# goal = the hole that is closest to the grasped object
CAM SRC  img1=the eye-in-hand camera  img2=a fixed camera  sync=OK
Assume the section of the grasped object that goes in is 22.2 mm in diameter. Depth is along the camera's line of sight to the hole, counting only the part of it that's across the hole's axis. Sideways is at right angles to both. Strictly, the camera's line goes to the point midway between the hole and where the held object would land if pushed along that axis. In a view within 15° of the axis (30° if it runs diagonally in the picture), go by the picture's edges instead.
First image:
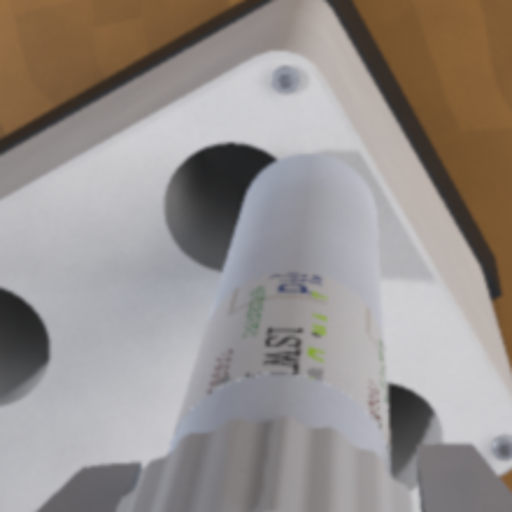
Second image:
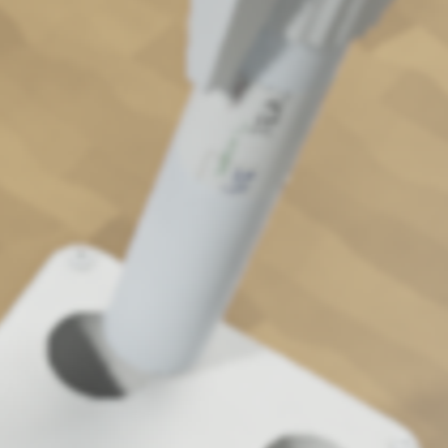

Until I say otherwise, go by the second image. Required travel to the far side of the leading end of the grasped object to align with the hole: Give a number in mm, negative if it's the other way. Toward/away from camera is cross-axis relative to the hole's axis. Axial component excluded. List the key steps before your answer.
The second image: tip at (154, 332), hole at (98, 354)
The first image: tip at (309, 216), hole at (232, 208)
Let g be the gap along the axis, d the offset away from the second image's camera, and s the offset to the right in the second image
s ≈ 8.8 mm
In the second image it looks 8.4 mm out along the axis: 0.64 g + 0.77 d - 0.01 s = 8.4
In the first image it looks -2.7 mm out along the axis: 0.32 g - 0.81 d + 0.5 s = -2.7
Solving: g = 1.8 mm, d = 9.5 mm
So: -9.5
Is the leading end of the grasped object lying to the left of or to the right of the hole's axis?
right
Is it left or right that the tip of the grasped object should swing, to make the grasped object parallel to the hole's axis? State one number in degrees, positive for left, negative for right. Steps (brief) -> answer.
Tip at (154, 332)
50 mm back along its center line: (225, 169)
If it were straight, that would be at (226, 170)
The difference has a component of 0.1 px left
At about 5.34 px/mm, that's 0.1 / 5.34 = 0.0 mm
Its back end leans asin(0.0 / 50) = 0° that way
So: 0
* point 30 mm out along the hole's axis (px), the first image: (212, 272)
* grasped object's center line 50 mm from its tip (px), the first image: (295, 339)
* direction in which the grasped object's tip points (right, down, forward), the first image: [-0.03, -0.25, 0.97]
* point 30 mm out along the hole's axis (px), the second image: (136, 261)
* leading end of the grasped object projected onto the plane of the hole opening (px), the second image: (152, 337)
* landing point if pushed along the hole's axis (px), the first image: (310, 212)
